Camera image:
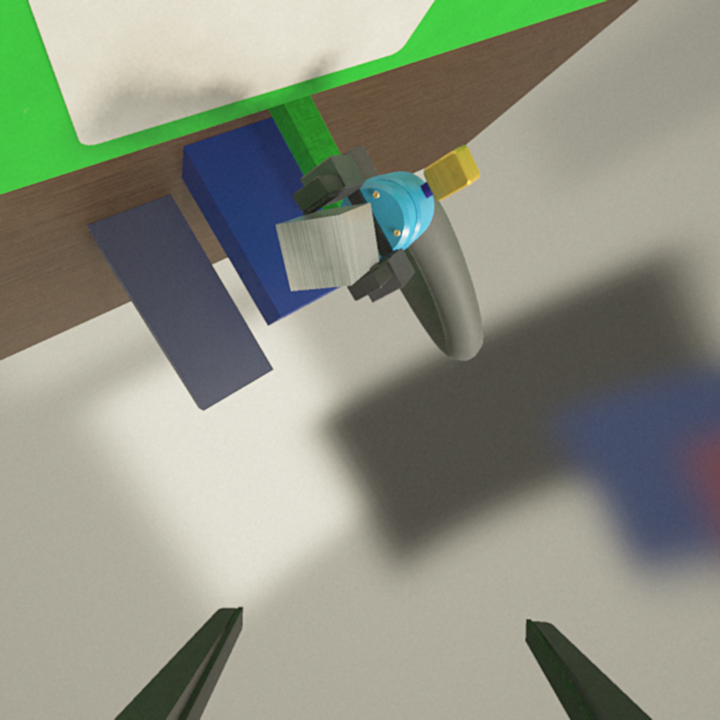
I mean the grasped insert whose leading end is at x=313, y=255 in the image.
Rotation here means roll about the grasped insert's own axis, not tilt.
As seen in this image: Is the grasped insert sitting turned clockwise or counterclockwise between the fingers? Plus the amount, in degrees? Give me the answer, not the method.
22 degrees clockwise

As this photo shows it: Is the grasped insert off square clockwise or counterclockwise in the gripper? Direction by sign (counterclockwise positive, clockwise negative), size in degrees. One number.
-22

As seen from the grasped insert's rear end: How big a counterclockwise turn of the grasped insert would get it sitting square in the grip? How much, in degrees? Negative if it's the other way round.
-22

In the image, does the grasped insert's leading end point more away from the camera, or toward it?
toward

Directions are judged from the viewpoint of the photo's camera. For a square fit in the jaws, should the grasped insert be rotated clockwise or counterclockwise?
counterclockwise
